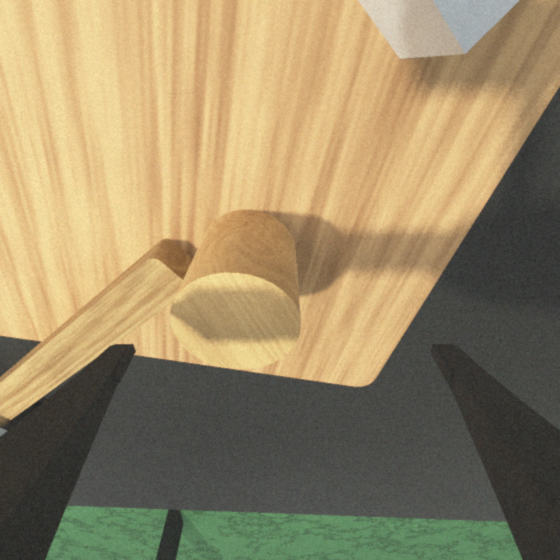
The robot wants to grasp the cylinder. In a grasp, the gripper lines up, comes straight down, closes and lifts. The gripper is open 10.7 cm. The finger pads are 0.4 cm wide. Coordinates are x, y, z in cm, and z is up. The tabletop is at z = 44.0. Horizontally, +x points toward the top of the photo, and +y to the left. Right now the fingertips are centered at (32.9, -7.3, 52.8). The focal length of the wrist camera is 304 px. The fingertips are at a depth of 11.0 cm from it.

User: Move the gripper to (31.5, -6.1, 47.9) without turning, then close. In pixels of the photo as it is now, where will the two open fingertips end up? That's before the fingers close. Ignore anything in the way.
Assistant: (156, 294) and (362, 294)

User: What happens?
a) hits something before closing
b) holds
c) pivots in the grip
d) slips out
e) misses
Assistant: b

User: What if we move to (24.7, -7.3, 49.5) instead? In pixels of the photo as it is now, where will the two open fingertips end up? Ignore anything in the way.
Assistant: (193, 400) and (370, 400)

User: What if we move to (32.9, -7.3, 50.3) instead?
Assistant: (157, 303) and (407, 303)

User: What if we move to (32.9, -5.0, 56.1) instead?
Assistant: (6, 438) and (398, 439)

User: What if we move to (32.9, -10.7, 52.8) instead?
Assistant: (228, 347) and (525, 347)

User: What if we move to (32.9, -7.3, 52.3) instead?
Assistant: (140, 337) and (425, 337)

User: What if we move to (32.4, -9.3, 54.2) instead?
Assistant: (182, 390) and (504, 391)
